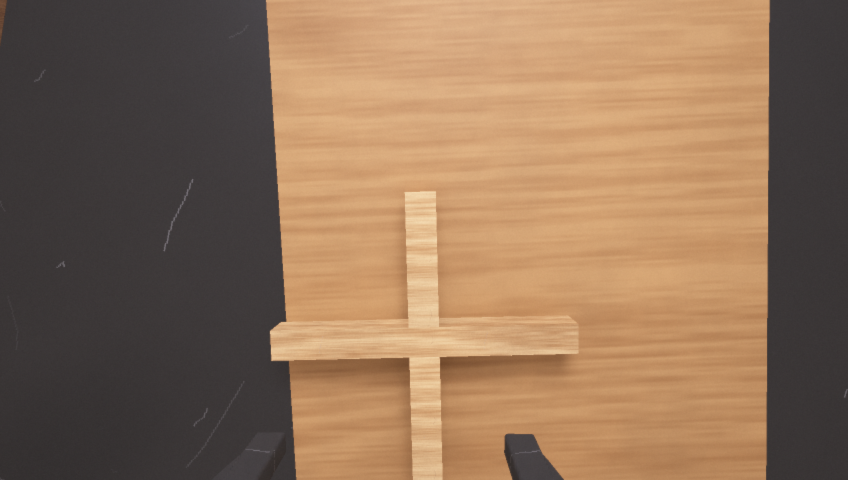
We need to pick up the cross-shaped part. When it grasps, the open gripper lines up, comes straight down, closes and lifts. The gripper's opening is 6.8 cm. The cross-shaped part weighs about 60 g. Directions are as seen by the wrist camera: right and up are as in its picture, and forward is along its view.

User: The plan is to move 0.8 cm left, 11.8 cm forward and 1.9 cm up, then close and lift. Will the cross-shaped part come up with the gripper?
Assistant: No.

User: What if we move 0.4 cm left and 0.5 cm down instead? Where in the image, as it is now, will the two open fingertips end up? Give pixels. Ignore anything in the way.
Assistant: (274, 457) and (492, 458)

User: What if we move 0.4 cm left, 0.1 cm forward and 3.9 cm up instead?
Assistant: (273, 316) and (489, 316)

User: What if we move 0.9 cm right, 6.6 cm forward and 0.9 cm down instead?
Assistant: (346, 402) and (500, 403)
